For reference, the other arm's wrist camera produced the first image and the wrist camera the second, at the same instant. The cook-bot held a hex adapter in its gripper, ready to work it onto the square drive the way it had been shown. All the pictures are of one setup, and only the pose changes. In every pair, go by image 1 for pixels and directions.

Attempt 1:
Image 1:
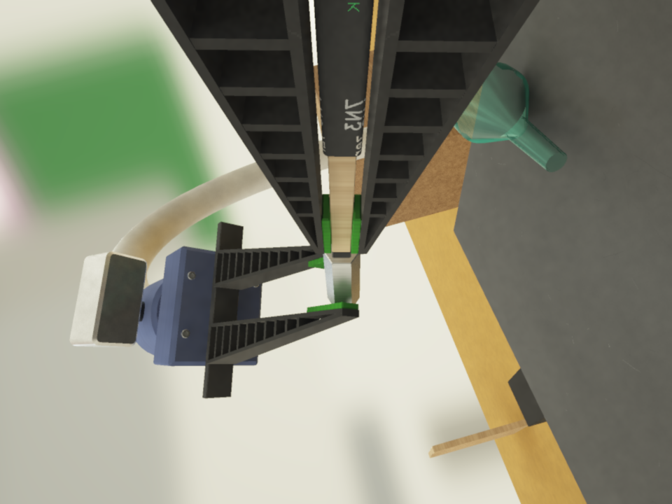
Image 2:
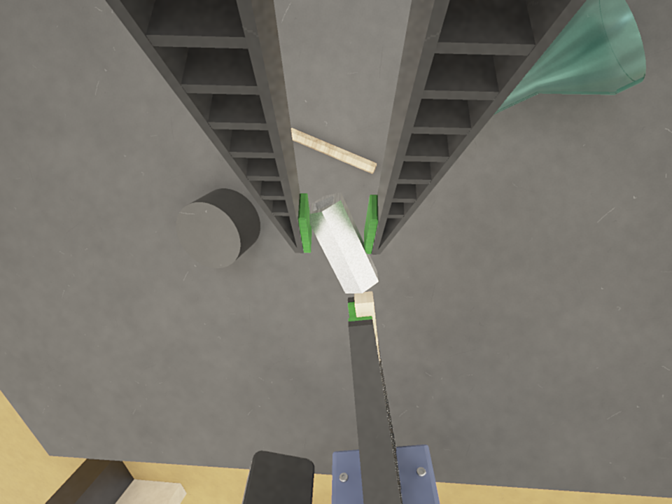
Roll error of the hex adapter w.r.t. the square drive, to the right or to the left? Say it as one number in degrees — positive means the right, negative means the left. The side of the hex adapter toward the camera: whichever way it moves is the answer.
0
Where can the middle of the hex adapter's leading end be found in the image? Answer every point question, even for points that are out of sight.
[341, 250]
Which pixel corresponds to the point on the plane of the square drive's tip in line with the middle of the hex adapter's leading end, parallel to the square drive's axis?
[341, 243]

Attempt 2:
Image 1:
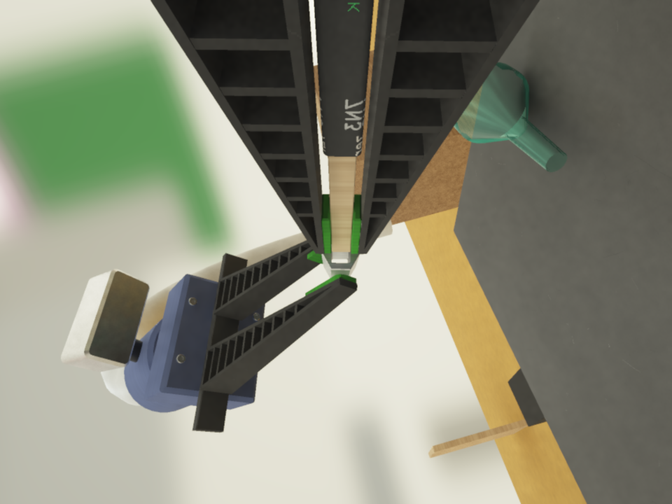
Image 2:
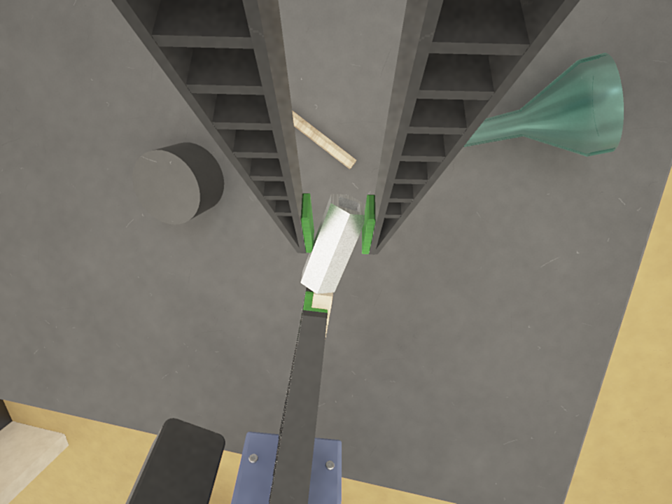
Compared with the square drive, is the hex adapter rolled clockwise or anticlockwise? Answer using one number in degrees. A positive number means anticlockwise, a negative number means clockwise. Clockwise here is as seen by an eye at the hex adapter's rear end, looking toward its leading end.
0
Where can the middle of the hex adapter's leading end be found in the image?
[340, 253]
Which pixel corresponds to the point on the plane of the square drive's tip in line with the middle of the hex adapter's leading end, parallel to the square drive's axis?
[340, 249]

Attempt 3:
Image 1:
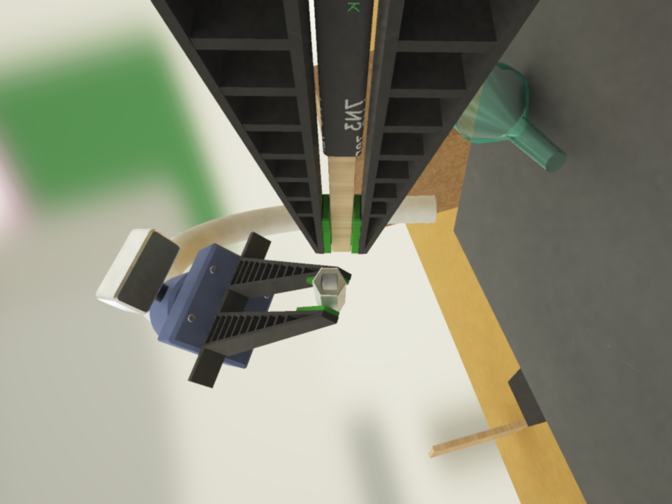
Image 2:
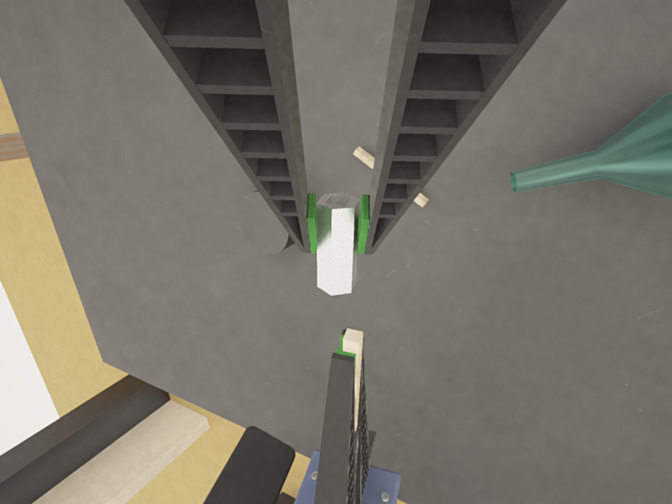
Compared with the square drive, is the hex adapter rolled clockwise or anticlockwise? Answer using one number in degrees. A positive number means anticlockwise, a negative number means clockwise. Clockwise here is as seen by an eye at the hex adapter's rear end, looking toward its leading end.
0
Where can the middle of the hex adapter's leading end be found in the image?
[329, 281]
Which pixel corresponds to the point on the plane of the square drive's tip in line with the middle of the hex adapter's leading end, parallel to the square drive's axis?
[327, 258]
